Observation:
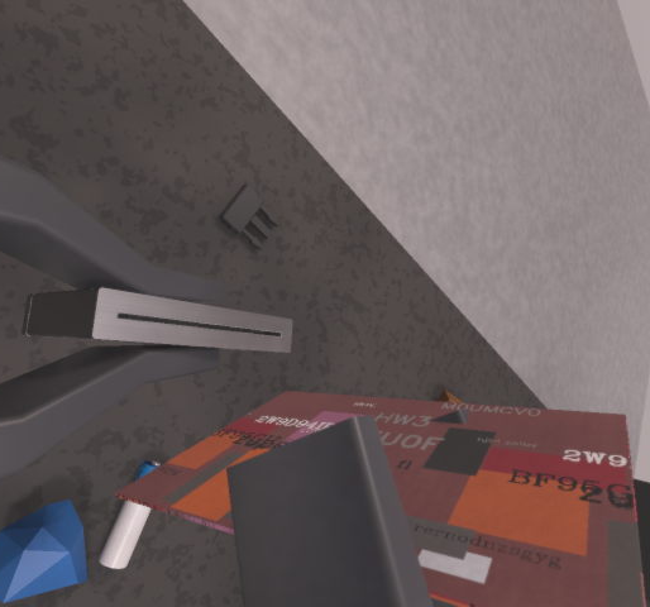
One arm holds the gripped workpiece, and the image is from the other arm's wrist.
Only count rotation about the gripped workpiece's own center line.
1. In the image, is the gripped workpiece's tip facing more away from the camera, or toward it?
away
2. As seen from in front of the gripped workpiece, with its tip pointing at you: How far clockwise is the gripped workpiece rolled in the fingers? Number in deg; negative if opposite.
+22
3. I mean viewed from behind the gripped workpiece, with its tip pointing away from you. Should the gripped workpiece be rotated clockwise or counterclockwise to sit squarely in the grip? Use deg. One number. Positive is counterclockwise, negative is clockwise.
-22
